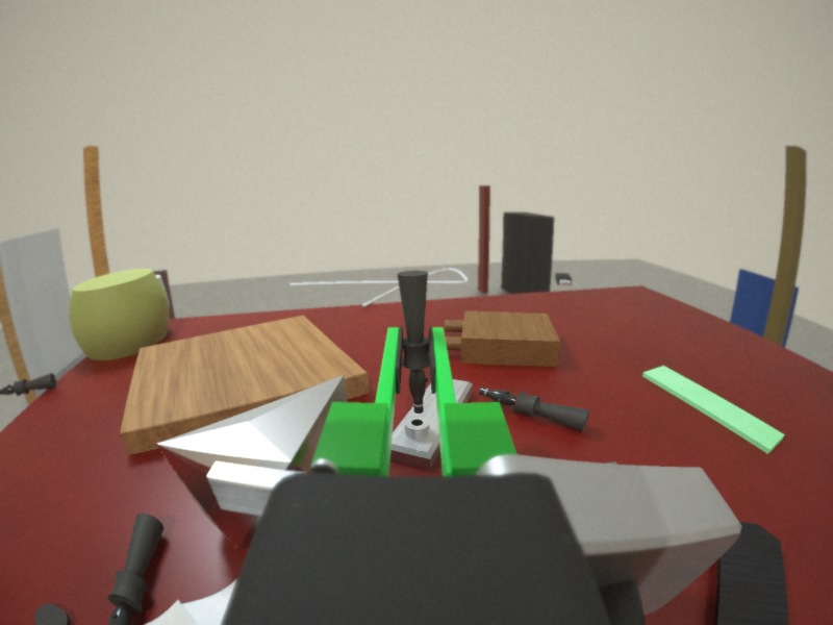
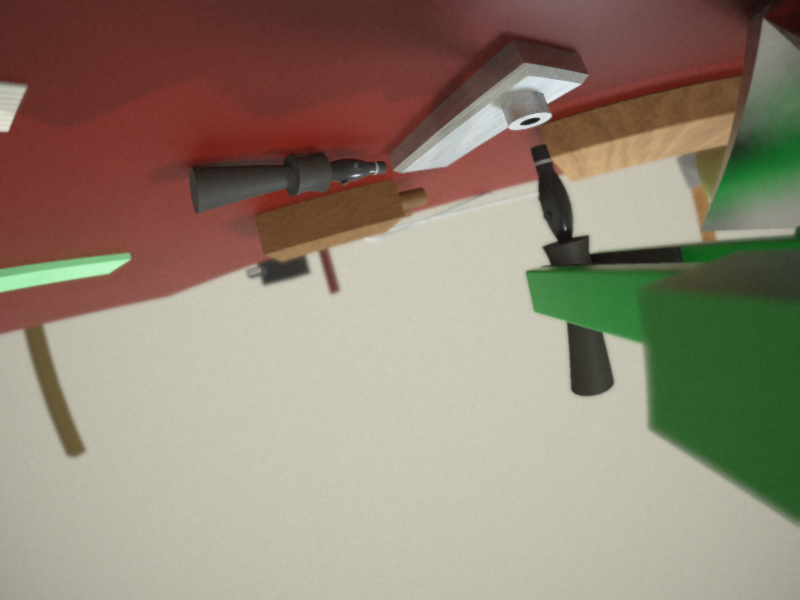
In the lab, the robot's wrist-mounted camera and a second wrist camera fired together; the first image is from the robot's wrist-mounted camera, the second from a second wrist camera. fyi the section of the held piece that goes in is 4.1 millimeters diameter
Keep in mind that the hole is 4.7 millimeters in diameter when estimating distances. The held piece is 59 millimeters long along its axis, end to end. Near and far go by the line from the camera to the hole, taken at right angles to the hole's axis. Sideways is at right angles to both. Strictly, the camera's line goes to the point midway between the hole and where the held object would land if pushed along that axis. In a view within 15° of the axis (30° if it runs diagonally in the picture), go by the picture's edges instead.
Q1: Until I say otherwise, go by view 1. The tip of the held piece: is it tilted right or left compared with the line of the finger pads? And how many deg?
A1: Right, 2.4°

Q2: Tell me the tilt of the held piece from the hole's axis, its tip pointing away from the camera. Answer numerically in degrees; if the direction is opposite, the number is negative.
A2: -2.3
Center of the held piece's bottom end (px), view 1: (418,411)
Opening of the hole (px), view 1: (417,422)
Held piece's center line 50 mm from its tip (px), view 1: (413,295)
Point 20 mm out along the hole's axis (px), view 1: (416,382)
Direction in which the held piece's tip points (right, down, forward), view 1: [0.04, 0.96, 0.26]
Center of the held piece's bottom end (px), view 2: (537,146)
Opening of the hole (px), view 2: (530,121)
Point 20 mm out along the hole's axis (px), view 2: (556,203)
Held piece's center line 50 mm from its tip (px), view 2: (588,353)
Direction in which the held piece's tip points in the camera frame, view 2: [-0.29, -0.95, -0.12]
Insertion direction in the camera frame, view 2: [-0.27, -0.96, -0.08]
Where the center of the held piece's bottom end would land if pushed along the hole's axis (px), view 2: (528,120)
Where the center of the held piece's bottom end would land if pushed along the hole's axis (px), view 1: (418,423)

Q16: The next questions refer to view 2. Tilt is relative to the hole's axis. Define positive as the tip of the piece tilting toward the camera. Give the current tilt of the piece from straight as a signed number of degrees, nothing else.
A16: 2.7

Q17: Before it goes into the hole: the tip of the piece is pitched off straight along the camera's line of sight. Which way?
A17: Toward the lens
